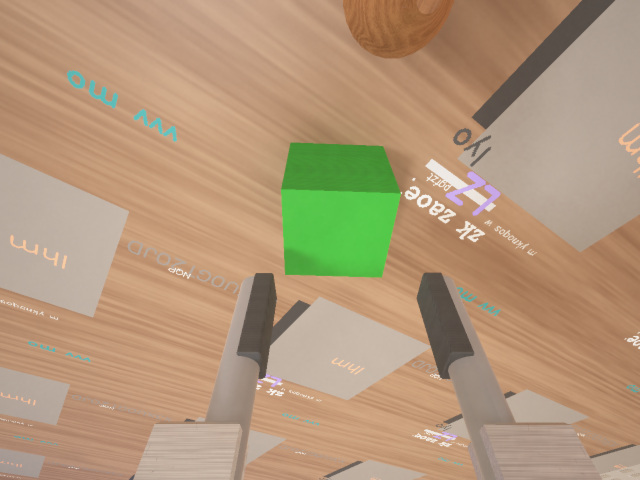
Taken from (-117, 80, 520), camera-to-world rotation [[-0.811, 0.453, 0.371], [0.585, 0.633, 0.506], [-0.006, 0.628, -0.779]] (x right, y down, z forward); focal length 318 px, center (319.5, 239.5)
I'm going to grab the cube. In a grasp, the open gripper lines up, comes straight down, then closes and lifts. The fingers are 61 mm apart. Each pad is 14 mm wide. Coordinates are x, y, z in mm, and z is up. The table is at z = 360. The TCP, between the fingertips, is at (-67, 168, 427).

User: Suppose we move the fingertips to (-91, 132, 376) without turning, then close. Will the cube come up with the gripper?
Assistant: No
